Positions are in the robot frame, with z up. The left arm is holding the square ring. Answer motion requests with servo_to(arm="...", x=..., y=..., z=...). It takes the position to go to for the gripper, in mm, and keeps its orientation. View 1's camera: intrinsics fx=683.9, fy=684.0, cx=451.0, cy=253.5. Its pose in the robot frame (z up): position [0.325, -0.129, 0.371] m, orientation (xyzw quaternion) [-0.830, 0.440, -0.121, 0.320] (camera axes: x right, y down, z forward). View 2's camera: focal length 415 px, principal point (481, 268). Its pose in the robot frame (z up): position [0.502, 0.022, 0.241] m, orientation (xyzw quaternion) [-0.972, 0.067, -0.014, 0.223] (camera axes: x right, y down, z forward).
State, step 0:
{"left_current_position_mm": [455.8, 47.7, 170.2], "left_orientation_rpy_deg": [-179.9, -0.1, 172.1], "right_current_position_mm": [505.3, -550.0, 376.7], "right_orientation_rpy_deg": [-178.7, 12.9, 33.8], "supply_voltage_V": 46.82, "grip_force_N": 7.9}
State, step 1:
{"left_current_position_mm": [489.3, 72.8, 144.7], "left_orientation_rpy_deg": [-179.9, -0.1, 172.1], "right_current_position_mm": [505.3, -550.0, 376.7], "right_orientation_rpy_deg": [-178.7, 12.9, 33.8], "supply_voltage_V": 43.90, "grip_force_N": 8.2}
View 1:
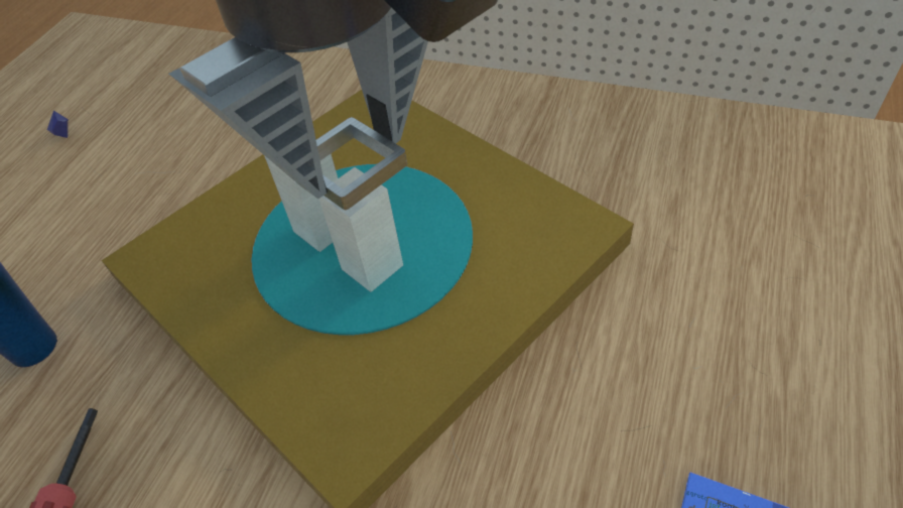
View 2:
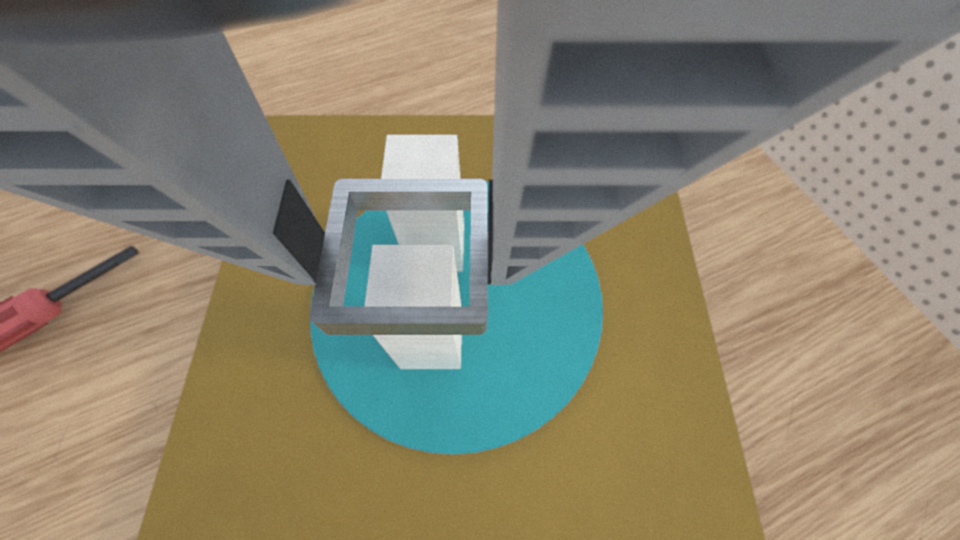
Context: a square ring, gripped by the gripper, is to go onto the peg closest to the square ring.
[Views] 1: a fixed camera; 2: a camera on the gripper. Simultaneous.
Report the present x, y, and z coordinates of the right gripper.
[505.3, -550.0, 376.7]
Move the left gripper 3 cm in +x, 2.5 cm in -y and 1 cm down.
servo_to(arm="left", x=519.3, y=47.8, z=134.7)
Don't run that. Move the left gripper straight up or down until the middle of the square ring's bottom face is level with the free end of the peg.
servo_to(arm="left", x=489.3, y=72.8, z=130.5)
